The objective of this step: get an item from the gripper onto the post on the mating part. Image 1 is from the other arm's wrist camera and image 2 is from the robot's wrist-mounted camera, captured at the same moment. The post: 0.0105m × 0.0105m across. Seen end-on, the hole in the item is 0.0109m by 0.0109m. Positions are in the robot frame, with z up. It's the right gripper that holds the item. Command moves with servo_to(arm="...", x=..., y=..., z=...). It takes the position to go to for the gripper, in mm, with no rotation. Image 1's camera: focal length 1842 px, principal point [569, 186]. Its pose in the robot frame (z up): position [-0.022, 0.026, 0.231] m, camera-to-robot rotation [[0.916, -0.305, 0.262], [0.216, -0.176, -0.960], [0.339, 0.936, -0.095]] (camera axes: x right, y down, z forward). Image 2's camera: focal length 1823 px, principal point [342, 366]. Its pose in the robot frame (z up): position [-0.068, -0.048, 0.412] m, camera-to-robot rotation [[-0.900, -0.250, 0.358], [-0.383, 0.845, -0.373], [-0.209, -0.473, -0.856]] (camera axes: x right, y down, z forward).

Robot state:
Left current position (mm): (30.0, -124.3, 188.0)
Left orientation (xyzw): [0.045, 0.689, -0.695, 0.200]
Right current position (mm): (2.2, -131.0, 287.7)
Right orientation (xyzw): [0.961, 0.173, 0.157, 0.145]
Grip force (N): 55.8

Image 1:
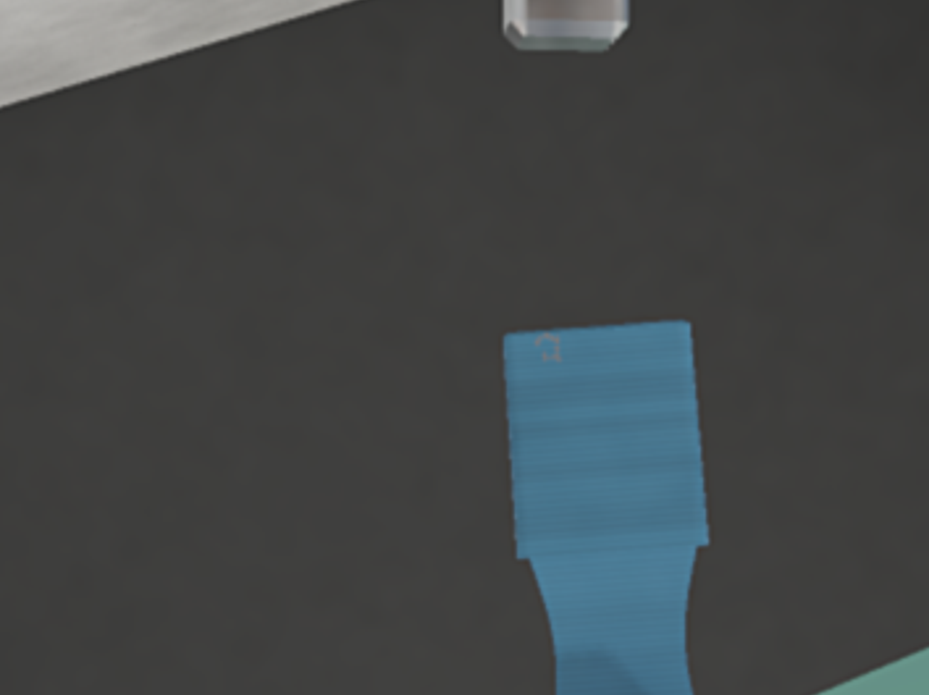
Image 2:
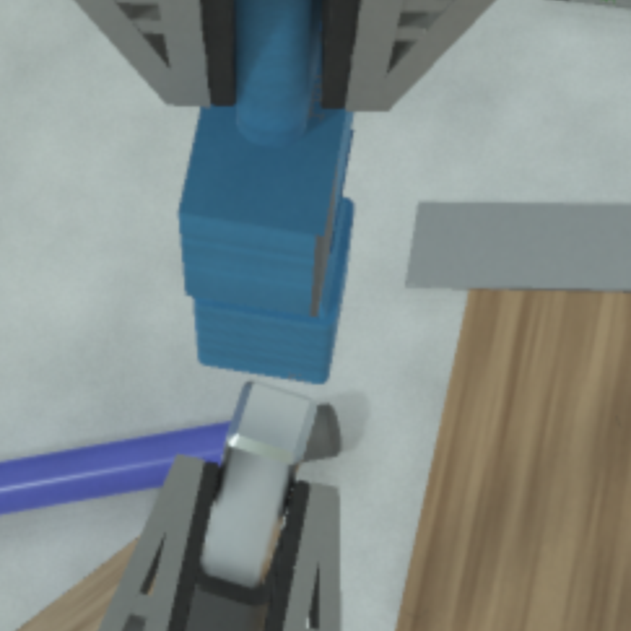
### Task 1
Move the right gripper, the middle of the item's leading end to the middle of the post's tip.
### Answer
servo_to(arm="right", x=7.9, y=-128.2, z=262.3)
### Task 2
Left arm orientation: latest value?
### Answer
[0.045, 0.689, -0.695, 0.200]
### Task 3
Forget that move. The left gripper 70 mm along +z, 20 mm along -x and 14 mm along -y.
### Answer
servo_to(arm="left", x=10.0, y=-138.3, z=258.0)
